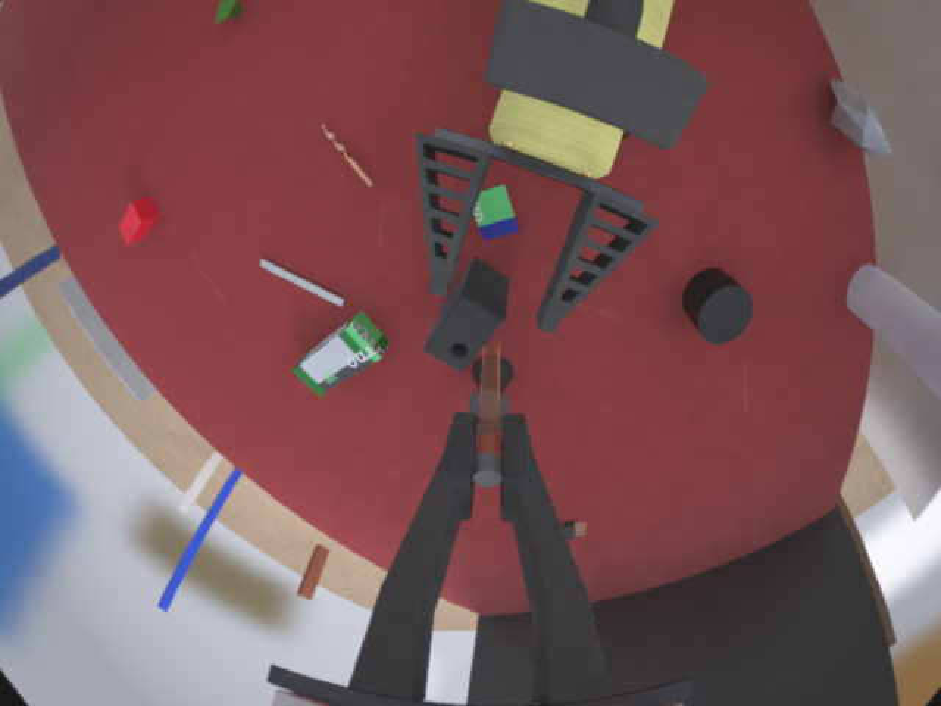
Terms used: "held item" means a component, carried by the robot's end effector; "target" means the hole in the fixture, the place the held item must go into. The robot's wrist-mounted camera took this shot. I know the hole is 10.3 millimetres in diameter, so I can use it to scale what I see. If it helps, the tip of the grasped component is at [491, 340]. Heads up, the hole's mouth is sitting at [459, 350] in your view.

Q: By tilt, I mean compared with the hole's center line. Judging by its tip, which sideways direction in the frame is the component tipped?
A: Left
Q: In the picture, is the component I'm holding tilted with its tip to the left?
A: Yes
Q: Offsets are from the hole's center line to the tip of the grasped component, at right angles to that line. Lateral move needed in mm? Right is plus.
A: -16.5 mm
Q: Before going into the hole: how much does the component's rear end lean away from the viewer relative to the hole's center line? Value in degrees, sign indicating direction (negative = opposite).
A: -1.0
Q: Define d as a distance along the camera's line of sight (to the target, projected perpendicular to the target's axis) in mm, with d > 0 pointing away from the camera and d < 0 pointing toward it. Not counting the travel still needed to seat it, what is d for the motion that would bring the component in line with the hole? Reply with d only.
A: 18.0
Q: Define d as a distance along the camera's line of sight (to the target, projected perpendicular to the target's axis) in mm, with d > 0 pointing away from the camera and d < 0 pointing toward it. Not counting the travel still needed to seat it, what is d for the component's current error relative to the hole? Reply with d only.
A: -18.0
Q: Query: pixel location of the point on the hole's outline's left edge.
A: [450, 348]
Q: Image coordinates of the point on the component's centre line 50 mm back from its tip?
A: [490, 405]
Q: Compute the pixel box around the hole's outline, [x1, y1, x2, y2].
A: [450, 343, 468, 358]
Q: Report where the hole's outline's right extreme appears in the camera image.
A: [467, 352]
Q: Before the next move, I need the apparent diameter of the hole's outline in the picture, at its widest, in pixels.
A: 18 px
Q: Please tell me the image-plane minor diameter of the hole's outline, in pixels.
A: 14 px
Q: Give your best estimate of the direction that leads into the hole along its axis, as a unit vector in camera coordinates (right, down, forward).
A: [0.11, -0.53, 0.84]
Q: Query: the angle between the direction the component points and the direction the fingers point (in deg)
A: 0.2°
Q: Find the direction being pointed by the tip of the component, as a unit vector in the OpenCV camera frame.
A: [0.05, -0.53, 0.85]
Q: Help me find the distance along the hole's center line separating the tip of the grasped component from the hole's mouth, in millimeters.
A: 9.9 mm
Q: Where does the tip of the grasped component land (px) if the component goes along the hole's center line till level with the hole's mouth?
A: [493, 331]
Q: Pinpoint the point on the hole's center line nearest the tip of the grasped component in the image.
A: [456, 360]
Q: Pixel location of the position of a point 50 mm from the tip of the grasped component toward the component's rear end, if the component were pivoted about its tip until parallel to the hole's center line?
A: [482, 405]
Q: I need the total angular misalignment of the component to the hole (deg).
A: 3.9°
